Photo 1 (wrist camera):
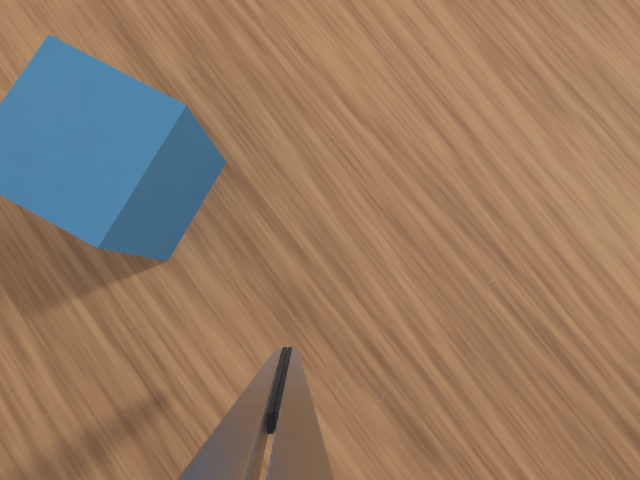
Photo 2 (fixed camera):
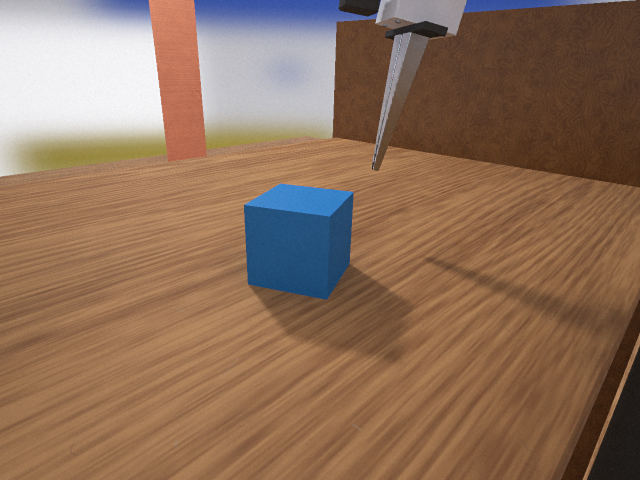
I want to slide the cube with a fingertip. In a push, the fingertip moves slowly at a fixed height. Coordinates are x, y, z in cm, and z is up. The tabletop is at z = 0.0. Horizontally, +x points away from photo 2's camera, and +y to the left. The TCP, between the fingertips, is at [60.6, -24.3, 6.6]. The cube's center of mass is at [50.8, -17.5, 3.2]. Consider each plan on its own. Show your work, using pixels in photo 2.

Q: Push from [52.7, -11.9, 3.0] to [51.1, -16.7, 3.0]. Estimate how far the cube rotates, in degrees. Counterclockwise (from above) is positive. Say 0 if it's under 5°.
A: Center of mass: [301, 237]
Path: [236, 229] to [292, 238]
The line of the push goes through the center of mass.
That leaves almost no lever to turn it.
Answer: 0

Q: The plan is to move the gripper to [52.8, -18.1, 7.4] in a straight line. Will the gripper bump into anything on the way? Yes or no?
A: Path of the gripper's tip: [374, 169] to [310, 179]
Height above the table: 6.6 cm to 7.4 cm
Nothing is in the way.
Answer: No

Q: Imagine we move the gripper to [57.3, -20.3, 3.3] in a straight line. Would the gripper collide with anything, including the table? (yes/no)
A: Path of the gripper's tip: [374, 169] to [334, 211]
Height above the table: 6.6 cm to 3.3 cm
Nothing is in the way.
Answer: no

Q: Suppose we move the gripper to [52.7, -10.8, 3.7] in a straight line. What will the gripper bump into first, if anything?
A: Path of the gripper's tip: [374, 169] to [222, 222]
Height above the table: 6.6 cm to 3.7 cm
After 10.3 cm, a finger hits the cube at [281, 183].
Answer: The cube

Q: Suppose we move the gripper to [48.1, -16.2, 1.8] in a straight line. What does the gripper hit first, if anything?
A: Path of the gripper's tip: [374, 169] to [283, 268]
Height above the table: 6.6 cm to 1.8 cm
After 8.2 cm, a finger hits the cube at [336, 190].
Answer: The cube

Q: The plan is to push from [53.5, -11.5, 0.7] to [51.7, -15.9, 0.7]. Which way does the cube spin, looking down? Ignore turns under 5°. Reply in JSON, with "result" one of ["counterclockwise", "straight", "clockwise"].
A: Center of mass: [301, 237]
Path: [234, 251] to [282, 261]
Looking along the push, its line passes 0.1 cm left of the center of mass.
That leaves almost no lever to turn it.
Answer: {"result": "straight"}

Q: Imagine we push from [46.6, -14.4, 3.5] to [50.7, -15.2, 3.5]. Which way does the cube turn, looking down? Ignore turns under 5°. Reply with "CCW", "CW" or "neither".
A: Center of mass: [301, 237]
Path: [254, 256] to [272, 234]
Looking along the push, its line passes 2.3 cm left of the center of mass.
Pushing on the left turns it clockwise.
Answer: CW

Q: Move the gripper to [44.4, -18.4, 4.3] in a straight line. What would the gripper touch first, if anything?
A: Path of the gripper's tip: [374, 169] to [311, 260]
Height above the table: 6.6 cm to 4.3 cm
After 7.8 cm, a finger hits the cube at [353, 192].
Answer: The cube
